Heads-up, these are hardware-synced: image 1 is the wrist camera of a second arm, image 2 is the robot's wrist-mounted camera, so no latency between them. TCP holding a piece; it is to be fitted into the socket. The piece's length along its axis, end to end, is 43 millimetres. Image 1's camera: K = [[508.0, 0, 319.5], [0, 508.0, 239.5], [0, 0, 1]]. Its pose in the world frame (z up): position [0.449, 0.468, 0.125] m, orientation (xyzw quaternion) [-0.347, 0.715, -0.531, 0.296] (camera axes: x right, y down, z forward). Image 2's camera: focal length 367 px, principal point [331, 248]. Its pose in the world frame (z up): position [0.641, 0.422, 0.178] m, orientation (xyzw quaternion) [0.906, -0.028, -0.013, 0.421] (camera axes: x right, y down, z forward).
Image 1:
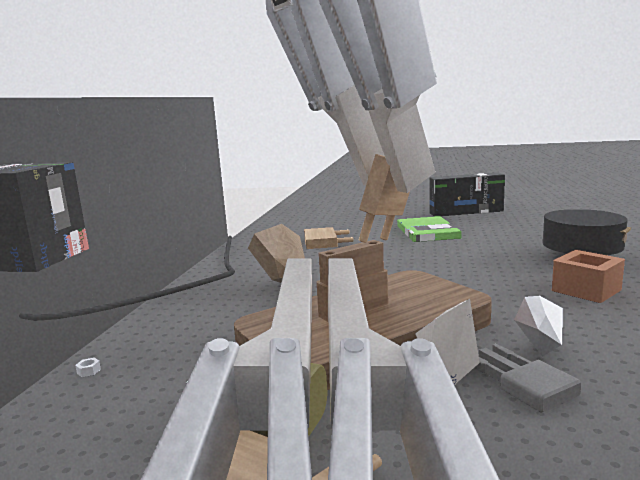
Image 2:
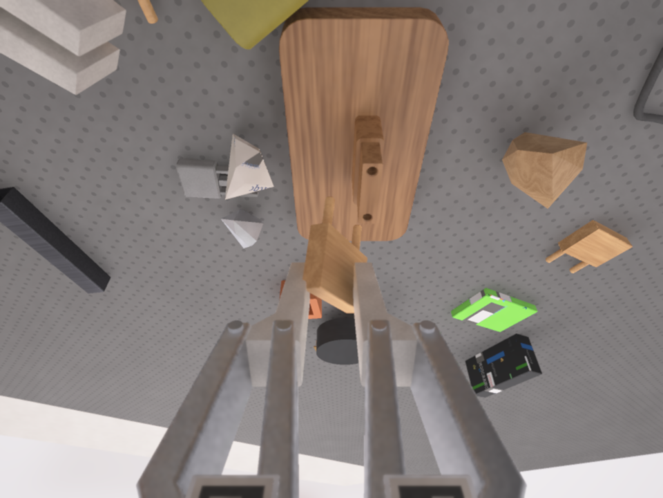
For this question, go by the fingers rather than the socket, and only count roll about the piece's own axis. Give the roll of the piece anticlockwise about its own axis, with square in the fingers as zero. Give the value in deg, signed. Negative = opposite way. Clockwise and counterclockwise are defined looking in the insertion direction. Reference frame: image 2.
29

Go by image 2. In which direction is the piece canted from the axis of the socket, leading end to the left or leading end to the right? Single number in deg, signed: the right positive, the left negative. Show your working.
Leading end at [344, 212]
30 mm back along its center line: [337, 273]
If it were straight, that would be at [346, 263]
The difference has a component of 10.3 px to the left
At about 2.35 px/mm, that's 10.3 / 2.35 = 4.4 mm
Its tail end leans asin(4.4 / 30) = 8° that way, so its leading end points to the right
Final answer: 8

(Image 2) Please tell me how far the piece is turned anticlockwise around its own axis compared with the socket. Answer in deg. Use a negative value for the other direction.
28

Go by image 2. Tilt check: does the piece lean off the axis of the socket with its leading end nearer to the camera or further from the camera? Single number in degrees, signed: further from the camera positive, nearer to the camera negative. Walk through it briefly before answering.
Leading end at [344, 212]
30 mm back along its center line: [337, 273]
If it were straight, that would be at [346, 263]
The difference has a component of 12.5 px further from the camera
At about 1.43 px/mm, that's 12.5 / 1.43 = 8.7 mm
Its tail end leans asin(8.7 / 30) = 17° that way, so its leading end points nearer to the camera
Final answer: -17

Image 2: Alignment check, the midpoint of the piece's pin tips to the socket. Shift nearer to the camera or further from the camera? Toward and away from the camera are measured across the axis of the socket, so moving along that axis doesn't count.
nearer

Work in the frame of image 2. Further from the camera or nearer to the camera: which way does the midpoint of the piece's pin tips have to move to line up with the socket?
nearer
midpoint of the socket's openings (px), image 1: [351, 247]
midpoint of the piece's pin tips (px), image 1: [373, 240]
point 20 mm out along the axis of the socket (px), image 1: [350, 210]
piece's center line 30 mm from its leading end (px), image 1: [390, 184]
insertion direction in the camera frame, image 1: [0.05, 0.96, 0.26]
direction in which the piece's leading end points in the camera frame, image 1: [-0.27, 0.94, 0.19]
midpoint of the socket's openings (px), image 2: [369, 196]
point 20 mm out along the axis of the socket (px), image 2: [372, 227]
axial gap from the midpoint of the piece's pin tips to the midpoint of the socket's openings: 5.1 mm
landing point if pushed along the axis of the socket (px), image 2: [344, 205]
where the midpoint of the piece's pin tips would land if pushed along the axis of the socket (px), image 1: [373, 250]

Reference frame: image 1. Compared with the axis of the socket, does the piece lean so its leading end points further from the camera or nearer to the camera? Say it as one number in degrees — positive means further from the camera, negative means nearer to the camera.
-5

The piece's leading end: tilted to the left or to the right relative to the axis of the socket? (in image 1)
left

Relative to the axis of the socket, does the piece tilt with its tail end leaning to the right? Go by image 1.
yes
